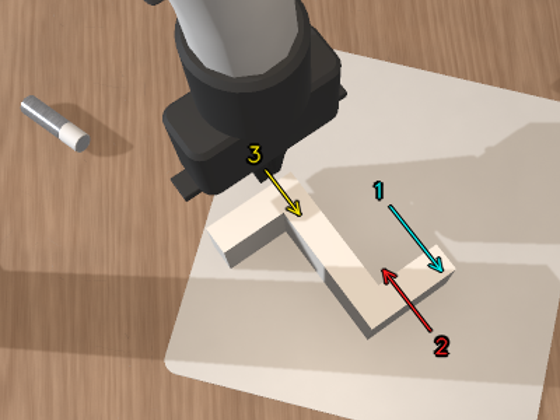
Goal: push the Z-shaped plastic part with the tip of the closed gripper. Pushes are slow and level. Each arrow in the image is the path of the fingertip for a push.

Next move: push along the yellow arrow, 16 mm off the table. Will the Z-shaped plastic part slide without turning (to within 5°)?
Yes
